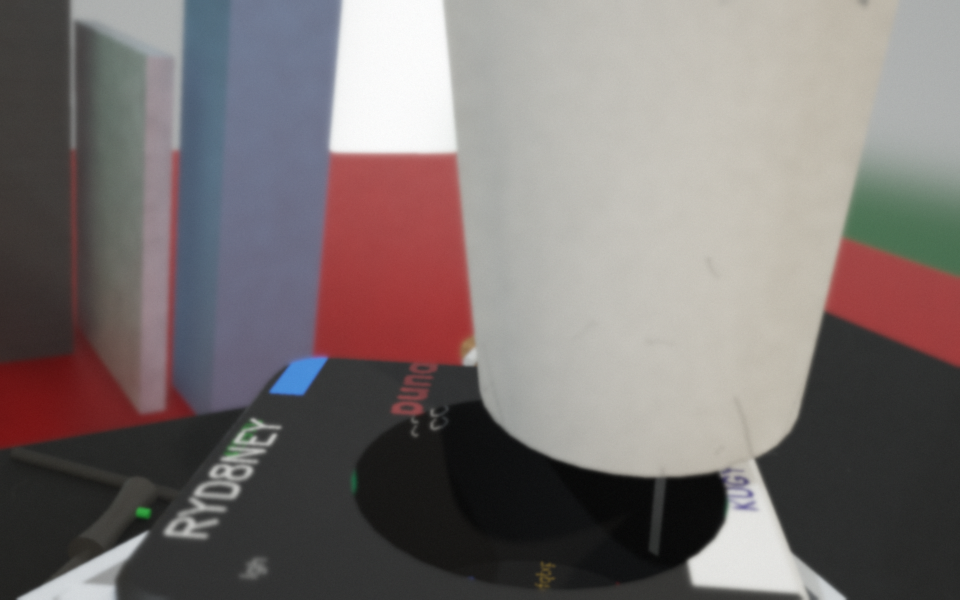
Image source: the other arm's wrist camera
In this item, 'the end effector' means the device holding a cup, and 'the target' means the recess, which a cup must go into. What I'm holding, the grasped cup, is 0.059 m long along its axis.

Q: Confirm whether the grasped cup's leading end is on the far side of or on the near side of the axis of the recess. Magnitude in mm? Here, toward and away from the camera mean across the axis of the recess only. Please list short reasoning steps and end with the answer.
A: Tip at (635, 382), recess at (538, 475)
Gap along the axis ≈ 5.0 mm
Pushed straight in, it lands at (632, 420)
Its miss has a component of 62.2 px to the far side
Scale that way ≈ 4.17 px/mm
Offset = 62.2 / 4.17 = 14.9 mm
Answer: Far side, 14.9 mm
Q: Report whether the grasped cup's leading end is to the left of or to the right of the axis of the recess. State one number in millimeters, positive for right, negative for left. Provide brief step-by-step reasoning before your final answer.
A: Tip at (635, 382), recess at (538, 475)
Gap along the axis ≈ 5.0 mm
Pushed straight in, it lands at (632, 420)
Its miss has a component of 88.8 px right
Scale that way ≈ 9.06 px/mm
Offset = 88.8 / 9.06 = 9.8 mm
Answer: 9.8
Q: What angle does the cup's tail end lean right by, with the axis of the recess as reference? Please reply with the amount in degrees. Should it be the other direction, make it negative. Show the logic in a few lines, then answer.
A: Tip at (635, 382)
30 mm back along its center line: (651, 129)
If it were straight, that would be at (657, 122)
The difference has a component of 7.1 px left
At about 9.73 px/mm, that's 7.1 / 9.73 = 0.7 mm
Its tail end leans asin(0.7 / 30) = 1° that way, so its tip points right
Answer: -1
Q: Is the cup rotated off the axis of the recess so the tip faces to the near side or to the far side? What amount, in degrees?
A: Far side, 7°
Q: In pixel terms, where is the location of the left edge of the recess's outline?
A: (359, 458)
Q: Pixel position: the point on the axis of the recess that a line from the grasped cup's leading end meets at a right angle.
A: (541, 432)
